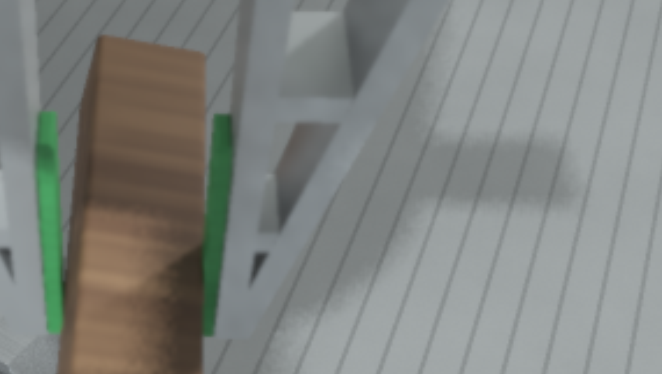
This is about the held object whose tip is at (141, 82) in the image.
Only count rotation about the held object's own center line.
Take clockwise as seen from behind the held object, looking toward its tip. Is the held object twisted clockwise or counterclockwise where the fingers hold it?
clockwise
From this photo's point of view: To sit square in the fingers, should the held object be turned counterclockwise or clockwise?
counterclockwise
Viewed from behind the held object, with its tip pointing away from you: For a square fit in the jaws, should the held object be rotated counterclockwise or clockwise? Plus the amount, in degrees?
counterclockwise, 11°
